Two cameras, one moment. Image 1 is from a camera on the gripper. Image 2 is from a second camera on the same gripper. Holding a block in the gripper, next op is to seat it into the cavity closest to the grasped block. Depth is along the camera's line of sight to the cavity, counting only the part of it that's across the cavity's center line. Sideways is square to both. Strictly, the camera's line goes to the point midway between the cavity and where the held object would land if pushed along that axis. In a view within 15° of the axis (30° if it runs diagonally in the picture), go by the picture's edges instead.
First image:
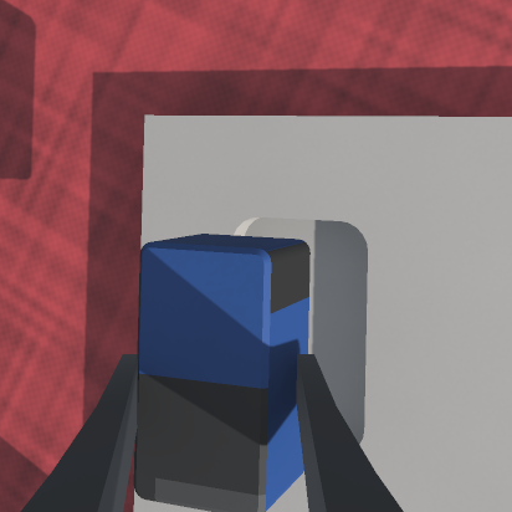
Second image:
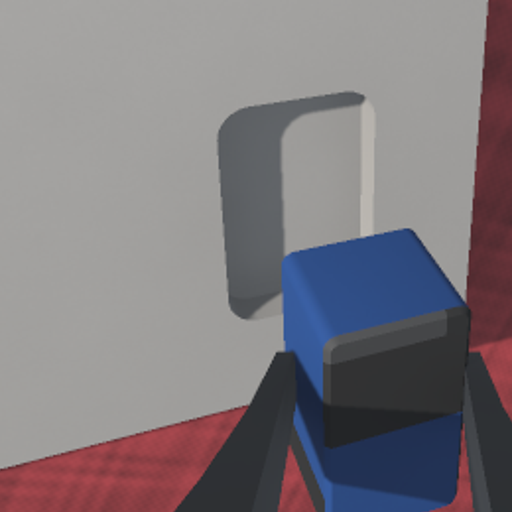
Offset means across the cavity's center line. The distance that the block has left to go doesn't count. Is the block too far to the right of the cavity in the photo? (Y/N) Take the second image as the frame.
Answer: N

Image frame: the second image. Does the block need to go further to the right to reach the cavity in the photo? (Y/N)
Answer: Y

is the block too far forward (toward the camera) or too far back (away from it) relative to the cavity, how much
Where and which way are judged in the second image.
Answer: too far back, 1.7 mm

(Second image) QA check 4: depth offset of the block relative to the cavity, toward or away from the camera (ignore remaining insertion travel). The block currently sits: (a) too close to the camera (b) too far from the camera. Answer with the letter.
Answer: b

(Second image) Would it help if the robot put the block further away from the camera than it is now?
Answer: No
